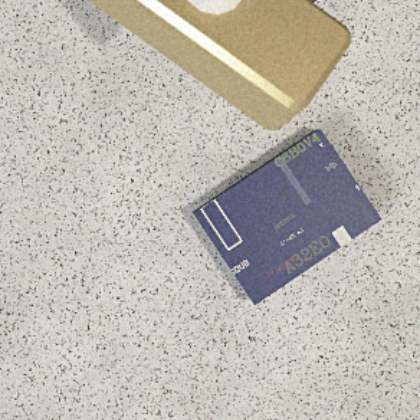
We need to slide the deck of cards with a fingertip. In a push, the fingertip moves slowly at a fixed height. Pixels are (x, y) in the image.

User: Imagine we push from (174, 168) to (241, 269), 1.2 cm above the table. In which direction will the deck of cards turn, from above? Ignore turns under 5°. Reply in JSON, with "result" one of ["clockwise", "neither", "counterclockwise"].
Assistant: {"result": "counterclockwise"}
